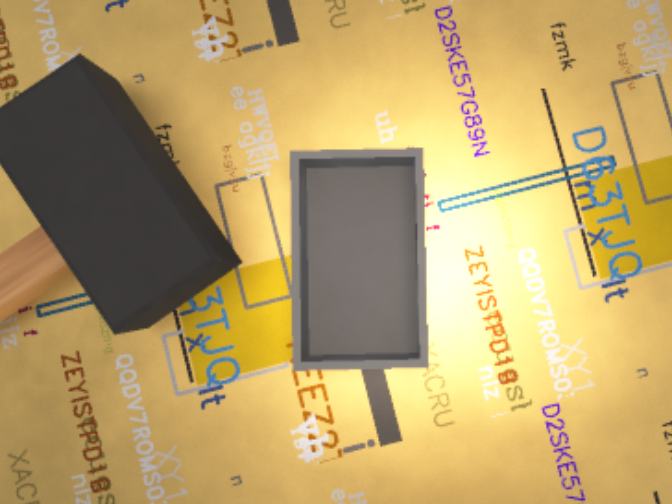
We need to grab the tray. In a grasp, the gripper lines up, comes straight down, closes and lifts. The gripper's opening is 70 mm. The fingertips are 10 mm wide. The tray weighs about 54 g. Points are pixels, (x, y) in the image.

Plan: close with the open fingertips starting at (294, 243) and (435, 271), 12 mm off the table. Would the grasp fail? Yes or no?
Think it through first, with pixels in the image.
Way in: clear.
The fingers overlap it by 24 mm from their tips.
Width at the pads: 64 mm
Once gripped, the pads press on it about 10° from head-on.
Weight: about 54 g
Center of mass: (361, 259), 1 mm horizontally from the middle of where it's gripped
The pads can hold that.
Answer: No
